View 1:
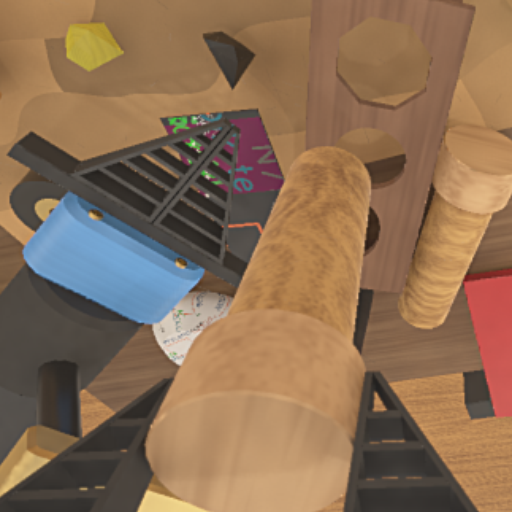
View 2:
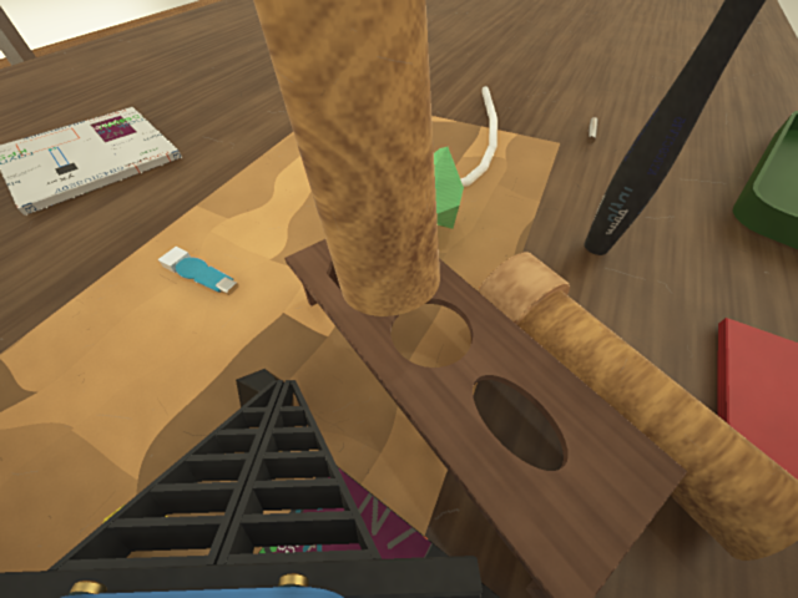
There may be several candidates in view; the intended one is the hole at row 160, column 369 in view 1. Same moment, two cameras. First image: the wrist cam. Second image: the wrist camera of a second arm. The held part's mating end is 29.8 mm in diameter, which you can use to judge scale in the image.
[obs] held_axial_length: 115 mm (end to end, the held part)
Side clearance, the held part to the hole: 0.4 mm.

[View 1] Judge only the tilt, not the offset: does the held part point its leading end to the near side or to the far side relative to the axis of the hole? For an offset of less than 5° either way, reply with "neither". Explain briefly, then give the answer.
If it were straight, the held part would be seen about 39° from end-on
It's seen about 27° from end-on
Its back end leans 39 - 27 = 12° to the near side, so its leading end points to the far side
So: Far side
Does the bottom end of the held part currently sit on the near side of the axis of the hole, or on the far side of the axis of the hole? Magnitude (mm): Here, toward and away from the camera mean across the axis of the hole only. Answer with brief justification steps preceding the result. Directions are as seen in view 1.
View 1: leading end at (330, 185), hole at (369, 160)
View 2: leading end at (390, 281), hole at (431, 330)
Let g be the gap along the axis, d the offset away from view 1's camera, and s the offset to the right in view 1
s ≈ -13.3 mm
In view 1 it looks 11.2 mm out along the axis: 0.58 g + 0.81 d + 0.04 s = 11.2
In view 2 it looks 12.9 mm out along the axis: 0.55 g - 0.59 d + 0.59 s = 12.9
Solving: g = 30.1 mm, d = -7.1 mm
So: Near side, 7.1 mm
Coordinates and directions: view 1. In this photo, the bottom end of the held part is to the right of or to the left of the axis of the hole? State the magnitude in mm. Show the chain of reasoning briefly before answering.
Leading end at (330, 185), hole at (369, 160)
Gap along the axis ≈ 29.9 mm
Pushed straight in, it lands at (340, 139)
Its miss has a component of 32.9 px left
Scale that way ≈ 2.48 px/mm
Offset = 32.9 / 2.48 = 13.3 mm
So: Left, 13.3 mm
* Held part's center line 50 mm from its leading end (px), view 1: (309, 263)
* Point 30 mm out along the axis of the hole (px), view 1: (363, 206)
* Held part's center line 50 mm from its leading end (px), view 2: (358, 97)
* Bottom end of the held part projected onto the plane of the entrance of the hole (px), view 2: (391, 334)
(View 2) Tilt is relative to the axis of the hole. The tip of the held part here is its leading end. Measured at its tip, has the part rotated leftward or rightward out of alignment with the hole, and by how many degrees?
Rightward, 8°
